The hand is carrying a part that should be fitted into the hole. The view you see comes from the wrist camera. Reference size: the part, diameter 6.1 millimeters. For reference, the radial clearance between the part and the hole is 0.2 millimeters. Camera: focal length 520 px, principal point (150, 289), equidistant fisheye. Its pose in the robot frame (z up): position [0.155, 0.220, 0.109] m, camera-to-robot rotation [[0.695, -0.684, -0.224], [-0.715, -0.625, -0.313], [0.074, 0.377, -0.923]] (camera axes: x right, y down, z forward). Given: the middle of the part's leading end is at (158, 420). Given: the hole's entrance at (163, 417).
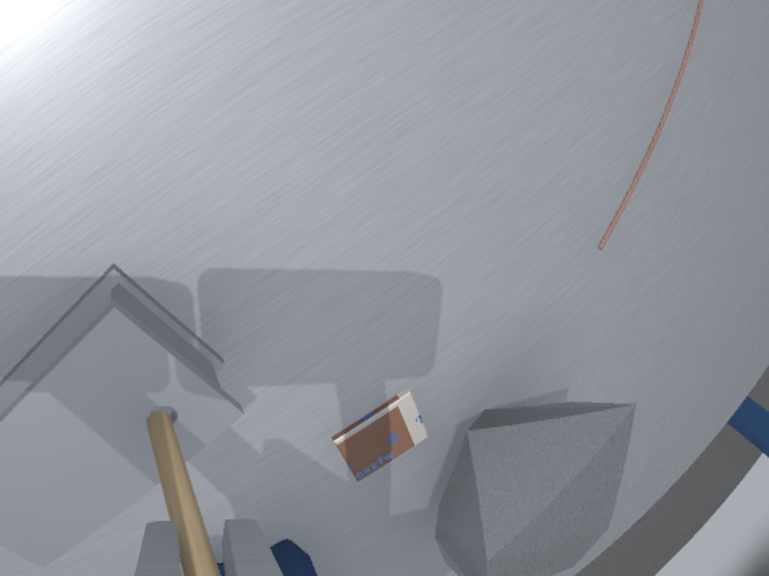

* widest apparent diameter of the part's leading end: 25 px
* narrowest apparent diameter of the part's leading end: 20 px
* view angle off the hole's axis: 37°
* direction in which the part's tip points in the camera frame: [-0.15, -0.38, 0.91]
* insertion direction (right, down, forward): [-0.07, -0.38, 0.92]
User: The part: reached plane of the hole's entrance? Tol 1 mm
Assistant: yes
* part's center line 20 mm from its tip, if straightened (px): (166, 477)
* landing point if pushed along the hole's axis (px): (158, 419)
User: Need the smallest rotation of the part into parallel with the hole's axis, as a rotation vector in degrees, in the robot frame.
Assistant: [-4, -3, 0]
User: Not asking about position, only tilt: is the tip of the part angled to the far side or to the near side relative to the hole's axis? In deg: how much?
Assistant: near side, 1°
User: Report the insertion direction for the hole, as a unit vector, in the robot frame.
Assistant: [0.00, 0.00, -1.00]
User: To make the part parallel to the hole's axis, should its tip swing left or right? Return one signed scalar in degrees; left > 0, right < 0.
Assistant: -4
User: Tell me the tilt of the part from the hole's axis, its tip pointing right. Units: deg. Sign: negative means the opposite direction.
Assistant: -4
